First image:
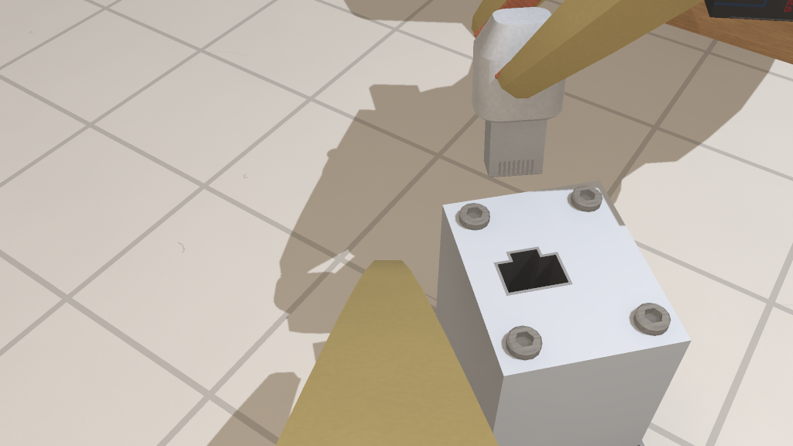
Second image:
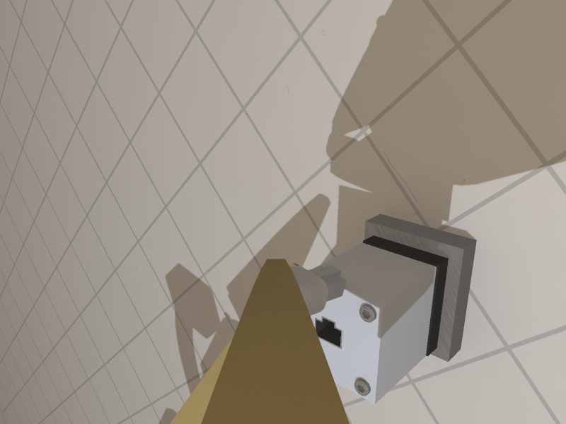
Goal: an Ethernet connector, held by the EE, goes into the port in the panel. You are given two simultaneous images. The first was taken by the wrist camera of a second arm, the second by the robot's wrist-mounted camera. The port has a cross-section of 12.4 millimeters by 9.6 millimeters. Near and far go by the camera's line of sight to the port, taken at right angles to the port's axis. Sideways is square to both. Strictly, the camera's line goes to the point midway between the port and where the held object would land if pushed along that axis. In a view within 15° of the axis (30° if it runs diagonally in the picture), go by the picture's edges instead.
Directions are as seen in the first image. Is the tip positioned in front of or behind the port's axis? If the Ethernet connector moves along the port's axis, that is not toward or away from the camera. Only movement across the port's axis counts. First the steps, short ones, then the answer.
The first image: tip at [512, 168], port at [532, 273]
The second image: tip at [332, 280], port at [328, 333]
Let g be the gap along the axis, d the offset away from the first image's camera, and s the offset to the right in the first image
s ≈ -7.8 mm
In the first image it looks 21.7 mm out along the axis: 0.65 g + 0.76 d + 0.03 s = 21.7
In the second image it looks -12.1 mm out along the axis: 0.73 g - 0.65 d - 0.19 s = -12.1
Solving: g = 4.0 mm, d = 25.4 mm
Answer: behind
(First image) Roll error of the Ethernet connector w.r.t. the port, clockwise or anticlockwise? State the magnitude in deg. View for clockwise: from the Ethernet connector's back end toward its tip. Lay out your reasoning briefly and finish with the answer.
Across its tip, its midline runs from [486, 169] to [538, 166]
Matched to the port, that would run from [487, 171] to [537, 164]
So it's rolled about 8° clockwise
Answer: clockwise, 8 degrees
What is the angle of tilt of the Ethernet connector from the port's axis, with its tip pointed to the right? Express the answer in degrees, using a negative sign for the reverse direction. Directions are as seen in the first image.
+4
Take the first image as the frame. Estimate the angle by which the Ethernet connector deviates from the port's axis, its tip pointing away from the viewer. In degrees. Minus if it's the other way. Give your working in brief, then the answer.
If it were straight, the Ethernet connector would be seen about 48° from end-on
It's seen about 57° from end-on
Its back end leans 57 - 48 = 9° away from the viewer, so its tip points toward the viewer
Answer: -9
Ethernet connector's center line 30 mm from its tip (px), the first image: [521, 38]
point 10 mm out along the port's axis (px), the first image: [539, 239]
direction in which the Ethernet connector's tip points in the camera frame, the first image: [0.04, 0.80, 0.60]
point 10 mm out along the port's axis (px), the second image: [312, 344]
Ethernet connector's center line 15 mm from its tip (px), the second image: [307, 288]
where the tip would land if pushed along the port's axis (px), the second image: [338, 277]
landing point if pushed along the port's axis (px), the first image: [510, 181]
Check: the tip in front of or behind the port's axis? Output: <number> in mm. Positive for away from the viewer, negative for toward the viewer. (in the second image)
-21.3
